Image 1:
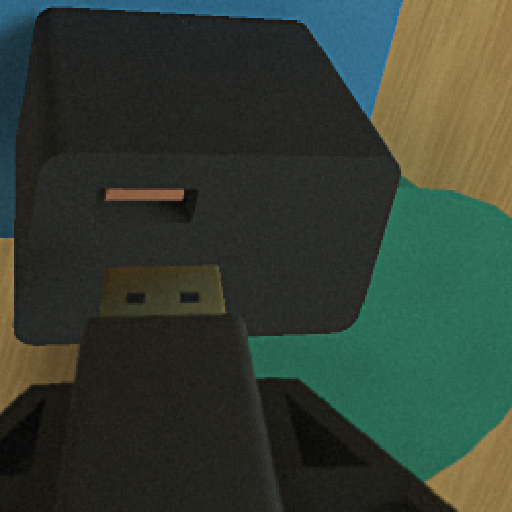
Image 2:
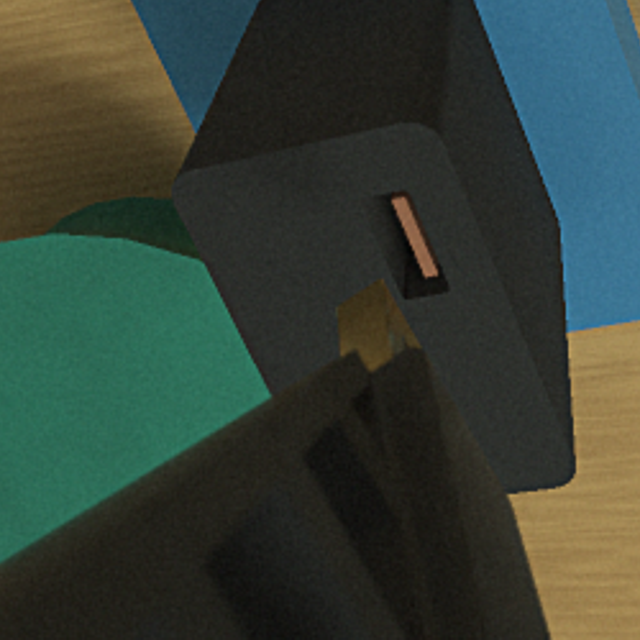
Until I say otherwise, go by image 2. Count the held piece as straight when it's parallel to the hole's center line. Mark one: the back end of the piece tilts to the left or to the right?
right
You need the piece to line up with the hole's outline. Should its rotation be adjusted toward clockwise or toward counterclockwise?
It should be adjusted toward clockwise.
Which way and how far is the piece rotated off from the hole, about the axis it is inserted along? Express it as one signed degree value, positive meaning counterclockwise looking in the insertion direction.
+9°
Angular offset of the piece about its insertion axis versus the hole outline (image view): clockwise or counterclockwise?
counterclockwise
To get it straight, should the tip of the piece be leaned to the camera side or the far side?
Lean it 21° to the camera side.
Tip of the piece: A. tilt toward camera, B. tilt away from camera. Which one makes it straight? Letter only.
A
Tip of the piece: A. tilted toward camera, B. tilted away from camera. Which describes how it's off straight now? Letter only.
B
